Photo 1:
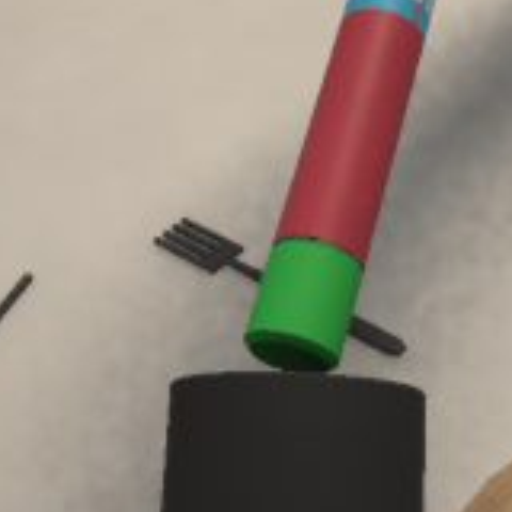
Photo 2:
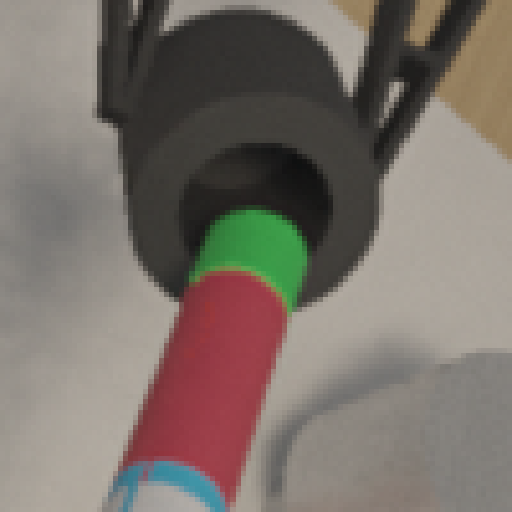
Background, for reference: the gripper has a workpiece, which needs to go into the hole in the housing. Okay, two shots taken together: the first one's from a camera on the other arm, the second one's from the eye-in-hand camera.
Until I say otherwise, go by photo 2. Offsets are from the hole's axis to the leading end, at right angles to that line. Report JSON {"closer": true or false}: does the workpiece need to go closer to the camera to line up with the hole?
{"closer": true}

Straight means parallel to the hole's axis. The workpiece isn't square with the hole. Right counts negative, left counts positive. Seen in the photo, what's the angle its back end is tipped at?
16.9°

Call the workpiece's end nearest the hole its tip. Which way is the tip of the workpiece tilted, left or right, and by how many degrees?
Right, 16.9 degrees
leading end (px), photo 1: (289, 358)
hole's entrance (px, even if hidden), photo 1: (298, 388)
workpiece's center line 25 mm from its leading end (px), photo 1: (336, 194)
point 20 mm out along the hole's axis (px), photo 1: (305, 235)
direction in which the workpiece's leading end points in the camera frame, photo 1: [-0.25, 0.85, -0.47]
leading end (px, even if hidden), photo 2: (255, 251)
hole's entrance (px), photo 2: (254, 213)
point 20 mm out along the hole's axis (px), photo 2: (273, 288)
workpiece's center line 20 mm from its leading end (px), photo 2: (226, 338)
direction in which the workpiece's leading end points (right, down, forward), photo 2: [0.32, -0.60, 0.73]
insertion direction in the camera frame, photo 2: [0.04, -0.56, 0.83]
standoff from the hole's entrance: 4.1 mm
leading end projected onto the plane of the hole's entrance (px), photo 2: (252, 236)
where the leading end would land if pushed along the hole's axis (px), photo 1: (287, 390)

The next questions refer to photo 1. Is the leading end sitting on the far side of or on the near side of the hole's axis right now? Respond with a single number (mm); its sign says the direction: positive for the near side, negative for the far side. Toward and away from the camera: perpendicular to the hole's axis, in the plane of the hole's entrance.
-3.1

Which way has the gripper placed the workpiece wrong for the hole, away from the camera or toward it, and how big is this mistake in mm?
Away from the camera, 3.1 mm.
